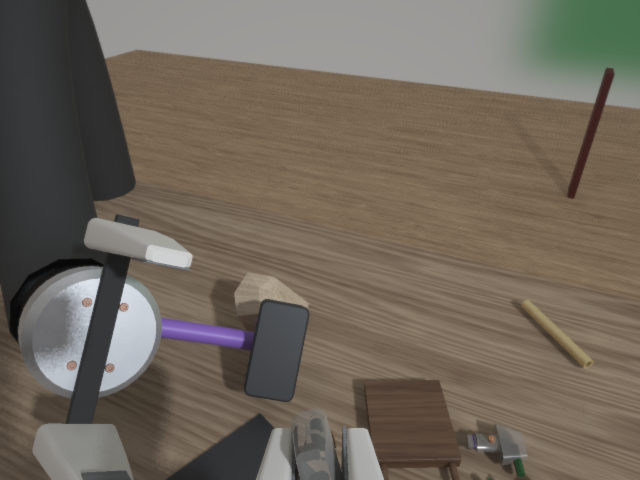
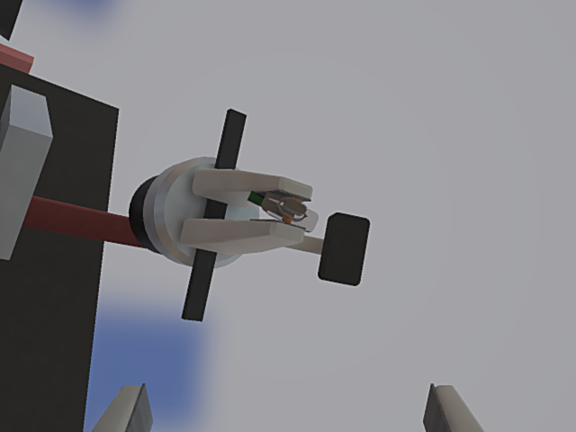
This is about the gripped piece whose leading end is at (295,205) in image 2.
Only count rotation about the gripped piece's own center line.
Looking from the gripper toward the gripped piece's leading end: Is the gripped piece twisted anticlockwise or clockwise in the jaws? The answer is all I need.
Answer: anticlockwise
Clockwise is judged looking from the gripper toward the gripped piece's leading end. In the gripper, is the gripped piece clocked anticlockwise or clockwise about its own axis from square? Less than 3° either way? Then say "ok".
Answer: anticlockwise
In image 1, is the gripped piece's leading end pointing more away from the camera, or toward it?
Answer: away
